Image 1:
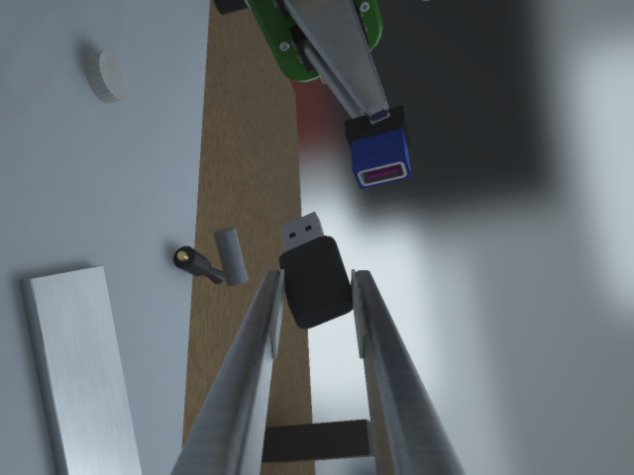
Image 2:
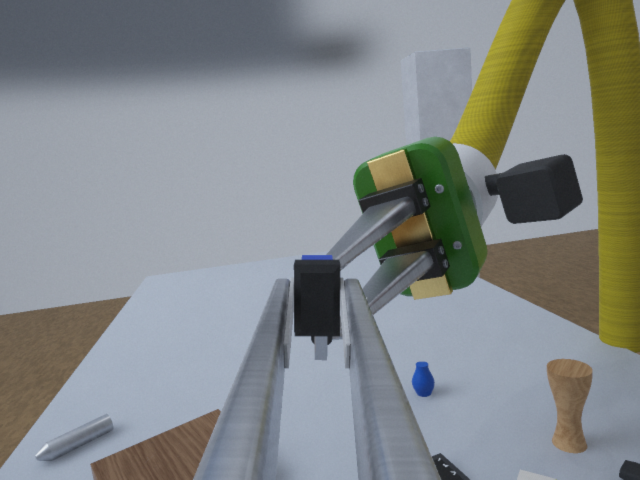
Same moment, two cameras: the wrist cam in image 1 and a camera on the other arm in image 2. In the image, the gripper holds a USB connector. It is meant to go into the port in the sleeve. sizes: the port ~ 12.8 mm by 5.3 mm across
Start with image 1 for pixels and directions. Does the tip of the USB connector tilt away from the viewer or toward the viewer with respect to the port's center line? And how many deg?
Away, 6°

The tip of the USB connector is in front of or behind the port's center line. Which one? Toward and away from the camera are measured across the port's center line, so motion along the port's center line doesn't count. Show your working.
Image 1: tip at (299, 222), port at (382, 174)
Image 2: tip at (321, 346), port at (317, 281)
Let g be the gap along the axis, d the offset away from image 1's camera, and s the offset to the right in image 1
s ≈ -26.0 mm
In image 1 it looks 12.2 mm out along the axis: 0.73 g + 0.68 d + 0.08 s = 12.2
In image 2 it looks 1.4 mm across the axis (right is positive): -0.96 d - 0.29 s = 1.4
Solving: g = 13.6 mm, d = 6.4 mm
=> Behind

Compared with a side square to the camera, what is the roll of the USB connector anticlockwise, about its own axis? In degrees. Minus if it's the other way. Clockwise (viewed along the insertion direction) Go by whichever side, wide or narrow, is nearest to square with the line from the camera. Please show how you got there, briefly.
Across its tip, its midline runs from (282, 230) to (317, 215)
Square to the camera, that would run from (281, 227) to (318, 217)
So it's rolled about 13° anticlockwise
=> 13

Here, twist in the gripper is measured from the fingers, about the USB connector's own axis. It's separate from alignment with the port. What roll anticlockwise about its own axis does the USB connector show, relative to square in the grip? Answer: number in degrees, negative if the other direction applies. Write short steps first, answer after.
Across its tip, its midline runs from (282, 230) to (317, 215)
Square in the fingers, that would run from (280, 225) to (318, 219)
So it's rolled about 22° anticlockwise
=> 22
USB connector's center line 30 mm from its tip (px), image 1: (321, 300)
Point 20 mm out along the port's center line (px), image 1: (386, 225)
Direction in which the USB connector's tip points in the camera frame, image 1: [-0.21, -0.72, 0.66]
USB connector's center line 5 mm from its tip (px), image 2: (321, 338)
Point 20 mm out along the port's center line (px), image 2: (317, 267)
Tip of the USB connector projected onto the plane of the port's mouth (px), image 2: (321, 362)
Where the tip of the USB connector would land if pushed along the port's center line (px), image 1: (301, 190)

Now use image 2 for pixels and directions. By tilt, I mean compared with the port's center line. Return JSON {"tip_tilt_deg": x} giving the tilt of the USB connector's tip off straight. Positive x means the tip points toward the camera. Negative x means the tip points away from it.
{"tip_tilt_deg": -15}

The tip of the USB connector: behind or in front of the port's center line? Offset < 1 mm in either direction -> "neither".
Behind

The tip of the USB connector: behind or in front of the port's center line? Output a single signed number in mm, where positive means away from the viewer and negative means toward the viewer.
26.8
